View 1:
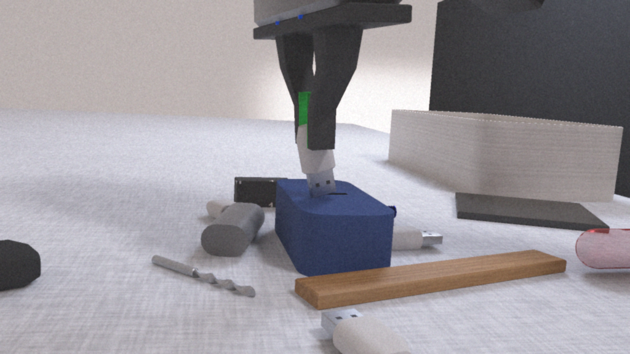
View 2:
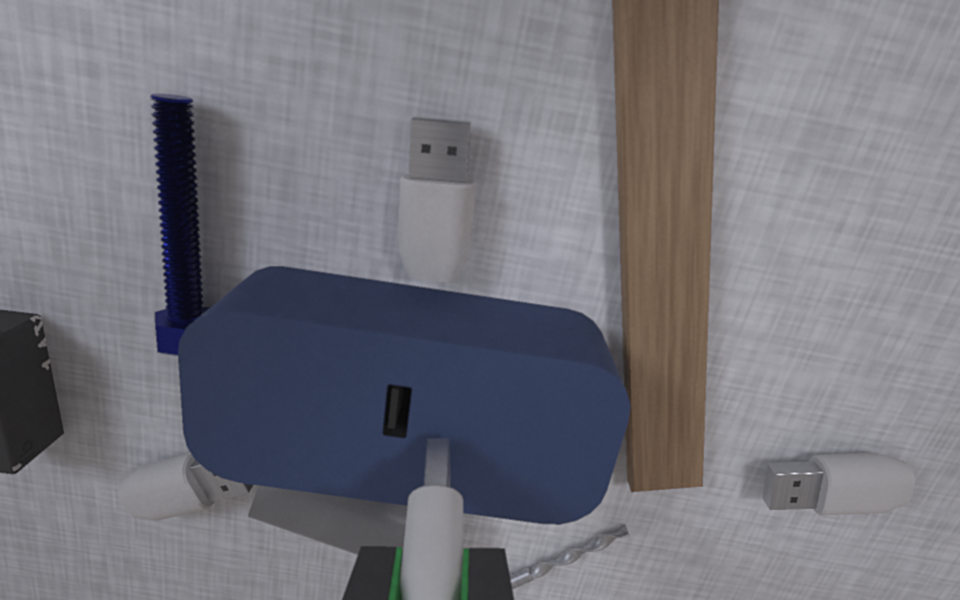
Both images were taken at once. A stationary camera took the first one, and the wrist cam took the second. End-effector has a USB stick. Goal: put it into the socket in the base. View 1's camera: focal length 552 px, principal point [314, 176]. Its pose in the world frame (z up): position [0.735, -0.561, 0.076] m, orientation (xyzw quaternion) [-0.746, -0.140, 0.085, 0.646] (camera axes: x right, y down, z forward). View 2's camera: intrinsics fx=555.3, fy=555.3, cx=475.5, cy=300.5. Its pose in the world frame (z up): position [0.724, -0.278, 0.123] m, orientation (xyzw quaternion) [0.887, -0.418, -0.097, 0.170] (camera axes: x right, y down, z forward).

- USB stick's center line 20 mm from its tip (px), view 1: [316, 153]
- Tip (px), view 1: [323, 194]
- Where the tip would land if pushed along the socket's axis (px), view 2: [439, 451]
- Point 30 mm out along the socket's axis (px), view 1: [338, 132]
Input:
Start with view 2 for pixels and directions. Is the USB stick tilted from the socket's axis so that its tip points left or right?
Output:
Left
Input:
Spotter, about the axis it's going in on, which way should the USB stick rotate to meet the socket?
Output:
Clockwise
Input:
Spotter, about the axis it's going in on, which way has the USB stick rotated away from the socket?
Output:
Counterclockwise
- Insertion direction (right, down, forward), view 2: [0.03, -0.38, 0.92]
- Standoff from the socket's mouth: 2 mm
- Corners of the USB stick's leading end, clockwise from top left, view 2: [427, 437], [449, 437], [450, 474], [429, 474]
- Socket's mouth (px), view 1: [334, 193]
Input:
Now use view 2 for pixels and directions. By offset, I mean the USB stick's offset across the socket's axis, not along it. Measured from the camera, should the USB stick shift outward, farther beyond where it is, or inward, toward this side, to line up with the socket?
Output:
Inward
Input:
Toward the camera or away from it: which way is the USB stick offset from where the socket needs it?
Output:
Away
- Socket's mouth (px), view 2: [397, 411]
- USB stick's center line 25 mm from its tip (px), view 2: [432, 576]
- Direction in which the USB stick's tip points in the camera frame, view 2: [-0.01, -0.60, 0.80]
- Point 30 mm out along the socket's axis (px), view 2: [365, 522]
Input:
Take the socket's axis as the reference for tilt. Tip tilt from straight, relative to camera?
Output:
14° toward the camera.
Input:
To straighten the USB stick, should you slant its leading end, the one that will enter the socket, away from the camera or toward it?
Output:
away
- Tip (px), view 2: [439, 456]
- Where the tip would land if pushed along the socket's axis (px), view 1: [323, 197]
